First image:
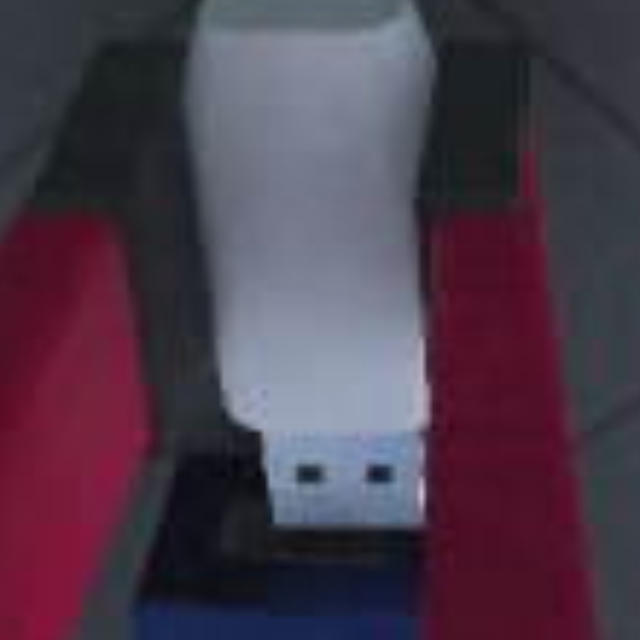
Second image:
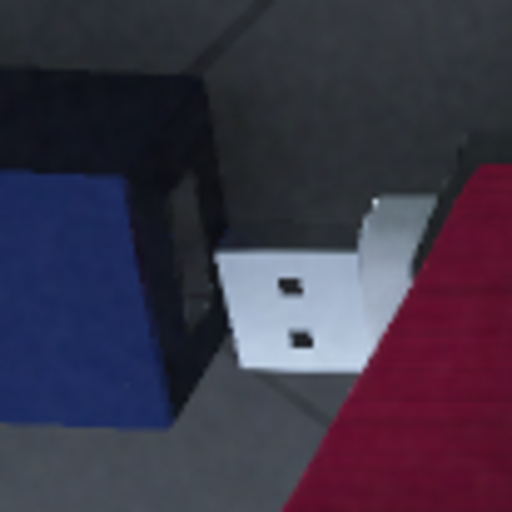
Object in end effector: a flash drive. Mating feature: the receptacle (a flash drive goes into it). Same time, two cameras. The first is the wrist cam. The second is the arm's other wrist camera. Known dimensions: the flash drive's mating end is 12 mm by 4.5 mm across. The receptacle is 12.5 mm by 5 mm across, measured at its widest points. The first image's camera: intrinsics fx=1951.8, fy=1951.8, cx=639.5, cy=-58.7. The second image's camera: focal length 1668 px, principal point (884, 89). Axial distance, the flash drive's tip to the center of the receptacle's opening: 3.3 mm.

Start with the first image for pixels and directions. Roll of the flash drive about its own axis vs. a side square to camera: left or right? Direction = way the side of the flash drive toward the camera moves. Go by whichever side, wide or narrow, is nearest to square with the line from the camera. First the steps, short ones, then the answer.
Across its leading end, its midline runs from (277, 507) to (430, 507)
Square to the camera, that would run from (276, 519) to (430, 496)
So it's rolled about 11° left
=> left
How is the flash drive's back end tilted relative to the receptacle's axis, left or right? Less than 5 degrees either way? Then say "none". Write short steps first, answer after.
Leading end at (354, 507)
30 mm back along its center line: (323, 199)
If it were straight, that would be at (341, 202)
The difference has a component of 18.1 px left
At about 14.33 px/mm, that's 18.1 / 14.33 = 1.3 mm
Its back end leans asin(1.3 / 30) = 2° that way, so its leading end points right
=> none
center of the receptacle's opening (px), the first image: (306, 531)
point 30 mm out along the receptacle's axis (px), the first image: (288, 232)
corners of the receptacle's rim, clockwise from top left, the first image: (234, 503), (389, 511), (380, 559), (221, 550)
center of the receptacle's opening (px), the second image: (190, 251)
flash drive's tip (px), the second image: (235, 296)
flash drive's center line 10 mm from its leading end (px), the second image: (356, 297)
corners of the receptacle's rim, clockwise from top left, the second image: (190, 170), (211, 297), (189, 332), (166, 202)
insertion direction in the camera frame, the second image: [-1.00, -0.05, -0.02]
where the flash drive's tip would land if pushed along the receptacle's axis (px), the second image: (195, 294)
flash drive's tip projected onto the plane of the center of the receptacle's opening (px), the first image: (355, 537)
